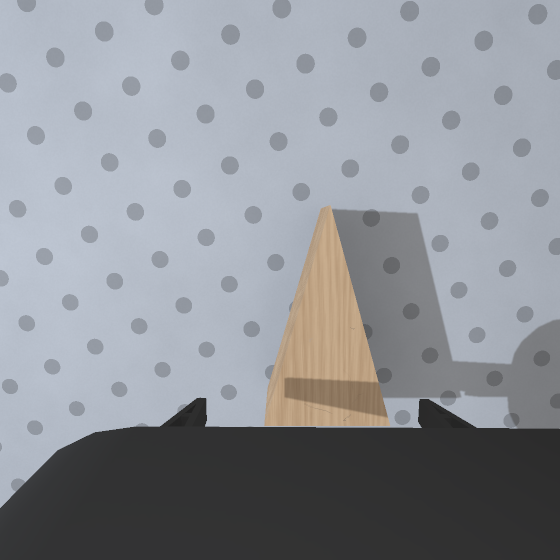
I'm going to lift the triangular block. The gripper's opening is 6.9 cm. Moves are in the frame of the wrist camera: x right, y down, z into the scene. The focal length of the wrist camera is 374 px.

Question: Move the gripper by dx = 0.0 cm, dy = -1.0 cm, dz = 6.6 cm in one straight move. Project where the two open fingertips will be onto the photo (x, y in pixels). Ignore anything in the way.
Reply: (233, 343) and (370, 344)

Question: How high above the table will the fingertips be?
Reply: -1.0 cm

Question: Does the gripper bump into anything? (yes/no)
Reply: yes

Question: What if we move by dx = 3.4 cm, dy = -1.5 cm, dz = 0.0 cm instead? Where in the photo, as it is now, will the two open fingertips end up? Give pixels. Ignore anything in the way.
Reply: (311, 363) and (523, 364)

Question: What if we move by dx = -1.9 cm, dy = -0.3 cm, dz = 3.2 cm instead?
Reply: (175, 375) and (344, 375)
